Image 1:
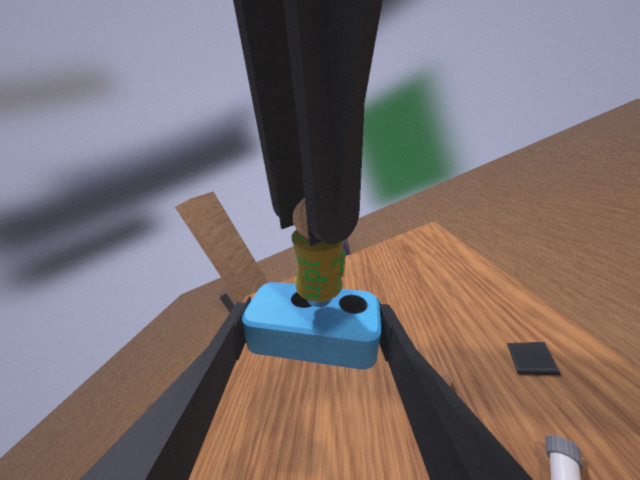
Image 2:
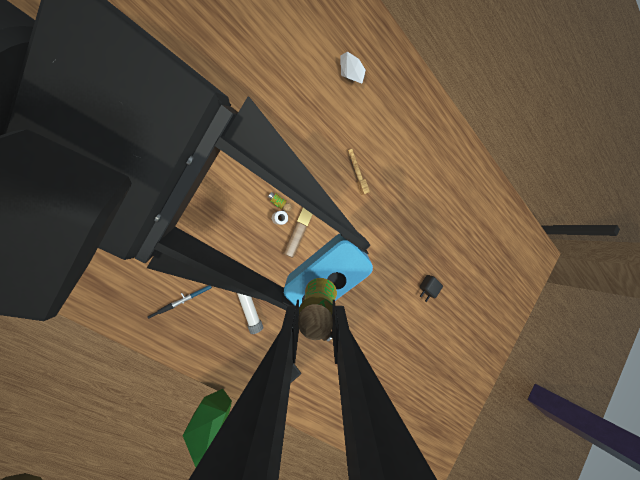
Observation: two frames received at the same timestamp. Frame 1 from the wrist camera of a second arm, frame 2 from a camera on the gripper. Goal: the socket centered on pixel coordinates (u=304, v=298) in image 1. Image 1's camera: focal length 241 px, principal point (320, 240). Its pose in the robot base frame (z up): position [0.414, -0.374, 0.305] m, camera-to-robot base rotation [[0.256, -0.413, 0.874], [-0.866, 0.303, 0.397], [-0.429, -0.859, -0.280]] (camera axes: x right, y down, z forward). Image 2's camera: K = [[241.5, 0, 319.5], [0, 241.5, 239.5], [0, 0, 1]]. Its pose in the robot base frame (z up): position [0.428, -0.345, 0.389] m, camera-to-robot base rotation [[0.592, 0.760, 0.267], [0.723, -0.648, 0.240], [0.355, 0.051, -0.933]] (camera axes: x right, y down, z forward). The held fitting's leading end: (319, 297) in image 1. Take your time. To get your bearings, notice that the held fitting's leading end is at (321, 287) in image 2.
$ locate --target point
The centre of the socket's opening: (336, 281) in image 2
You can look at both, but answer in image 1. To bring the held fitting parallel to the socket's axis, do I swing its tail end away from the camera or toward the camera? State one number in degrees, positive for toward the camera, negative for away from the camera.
-7

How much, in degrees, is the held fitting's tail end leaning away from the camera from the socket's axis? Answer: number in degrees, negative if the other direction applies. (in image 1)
-7

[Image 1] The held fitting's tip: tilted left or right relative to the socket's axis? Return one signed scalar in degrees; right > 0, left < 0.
1

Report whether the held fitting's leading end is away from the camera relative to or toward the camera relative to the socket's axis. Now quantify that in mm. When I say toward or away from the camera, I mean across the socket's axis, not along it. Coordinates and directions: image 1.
toward, 6.8 mm

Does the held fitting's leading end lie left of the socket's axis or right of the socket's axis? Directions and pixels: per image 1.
right

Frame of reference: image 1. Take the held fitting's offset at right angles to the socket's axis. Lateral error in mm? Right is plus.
6.1 mm
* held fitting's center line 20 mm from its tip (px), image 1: (318, 256)
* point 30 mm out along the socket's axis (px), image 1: (302, 235)
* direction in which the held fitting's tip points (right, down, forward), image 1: [0.01, 0.85, 0.53]
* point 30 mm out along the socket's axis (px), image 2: (340, 311)
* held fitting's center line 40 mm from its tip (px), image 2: (314, 328)
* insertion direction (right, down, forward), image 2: [0.00, -0.33, 0.94]
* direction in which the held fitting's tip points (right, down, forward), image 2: [0.09, -0.25, 0.96]
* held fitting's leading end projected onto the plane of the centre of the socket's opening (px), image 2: (321, 282)
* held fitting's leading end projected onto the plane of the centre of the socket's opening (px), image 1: (319, 308)
